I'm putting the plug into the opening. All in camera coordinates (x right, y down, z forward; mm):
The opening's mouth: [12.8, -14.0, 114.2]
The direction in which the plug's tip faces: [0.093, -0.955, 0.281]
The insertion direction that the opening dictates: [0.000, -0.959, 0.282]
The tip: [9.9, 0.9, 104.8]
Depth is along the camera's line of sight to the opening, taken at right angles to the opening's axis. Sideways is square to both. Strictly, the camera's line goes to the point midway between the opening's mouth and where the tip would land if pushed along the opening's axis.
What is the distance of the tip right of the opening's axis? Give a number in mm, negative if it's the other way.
-2.3
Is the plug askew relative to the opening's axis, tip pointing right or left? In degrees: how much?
Right, 5°
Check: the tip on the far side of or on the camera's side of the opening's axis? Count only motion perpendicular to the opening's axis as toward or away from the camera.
Camera's side
